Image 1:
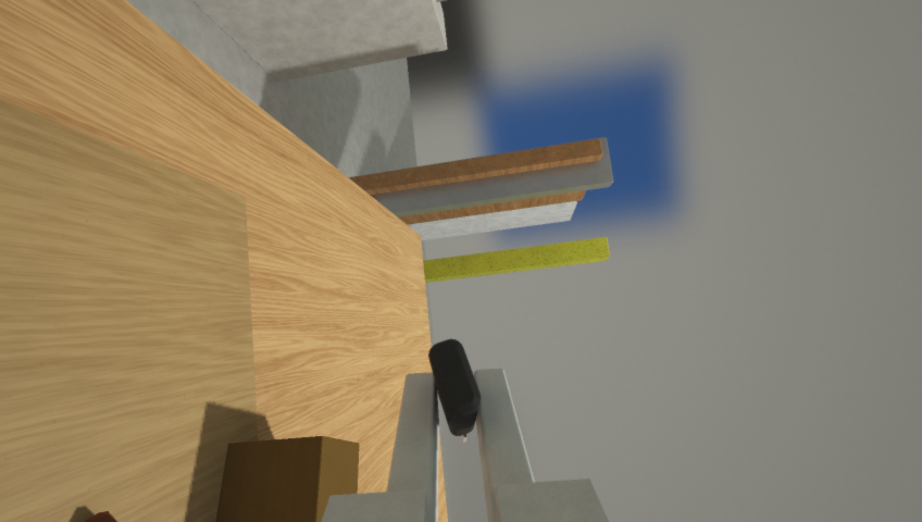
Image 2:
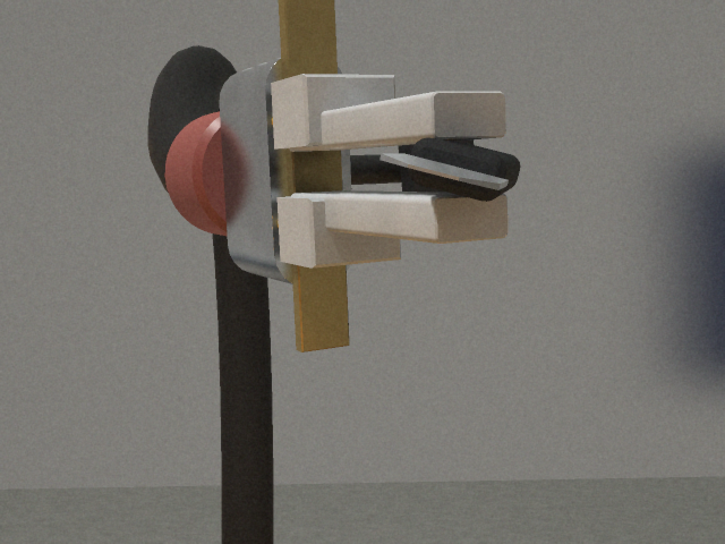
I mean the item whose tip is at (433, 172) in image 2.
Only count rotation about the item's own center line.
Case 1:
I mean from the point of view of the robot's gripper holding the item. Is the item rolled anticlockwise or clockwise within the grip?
Anticlockwise
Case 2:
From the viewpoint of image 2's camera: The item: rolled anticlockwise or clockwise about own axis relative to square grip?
Clockwise
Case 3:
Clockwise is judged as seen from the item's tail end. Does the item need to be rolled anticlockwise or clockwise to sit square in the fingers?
Clockwise
